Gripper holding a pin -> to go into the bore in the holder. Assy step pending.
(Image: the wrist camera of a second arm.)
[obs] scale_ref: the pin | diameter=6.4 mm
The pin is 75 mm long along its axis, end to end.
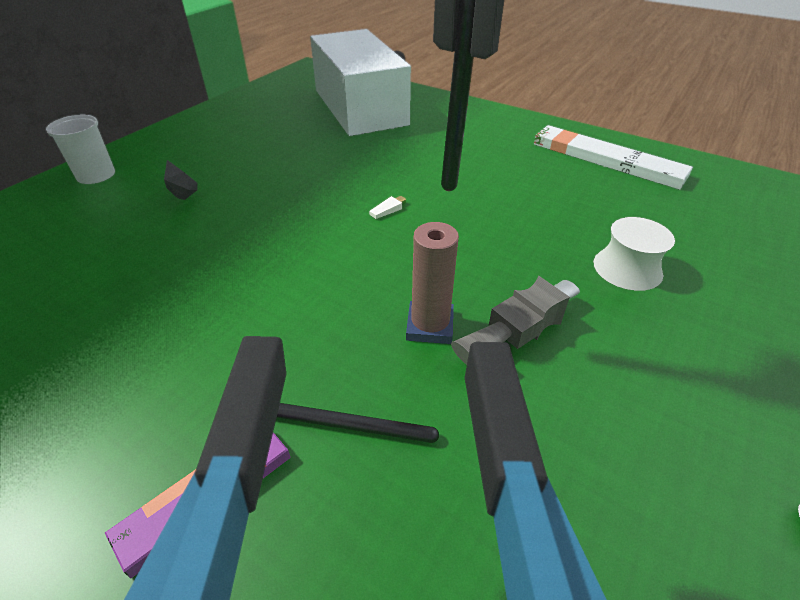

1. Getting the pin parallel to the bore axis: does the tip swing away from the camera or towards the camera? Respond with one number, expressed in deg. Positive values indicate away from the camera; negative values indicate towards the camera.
1
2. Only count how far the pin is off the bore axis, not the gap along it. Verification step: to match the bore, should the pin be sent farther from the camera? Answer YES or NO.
NO
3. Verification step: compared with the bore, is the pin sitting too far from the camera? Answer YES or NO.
YES
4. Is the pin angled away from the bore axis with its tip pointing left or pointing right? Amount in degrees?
2° left
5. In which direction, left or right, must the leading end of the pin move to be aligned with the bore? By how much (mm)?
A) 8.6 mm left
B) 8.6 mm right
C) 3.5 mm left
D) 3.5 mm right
C
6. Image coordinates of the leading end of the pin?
(448, 190)
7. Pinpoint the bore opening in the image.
(436, 234)
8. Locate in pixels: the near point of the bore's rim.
(435, 239)
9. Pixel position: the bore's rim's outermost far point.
(436, 229)
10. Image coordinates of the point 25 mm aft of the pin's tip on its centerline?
(455, 127)
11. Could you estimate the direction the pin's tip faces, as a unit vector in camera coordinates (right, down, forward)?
[-0.02, 0.73, 0.68]
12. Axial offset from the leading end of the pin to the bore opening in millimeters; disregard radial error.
20.5 mm
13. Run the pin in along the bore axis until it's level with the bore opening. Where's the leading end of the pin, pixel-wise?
(444, 233)
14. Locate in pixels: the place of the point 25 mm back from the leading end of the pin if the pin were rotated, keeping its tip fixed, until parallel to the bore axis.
(453, 127)
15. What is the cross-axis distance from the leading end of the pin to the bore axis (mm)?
3.7
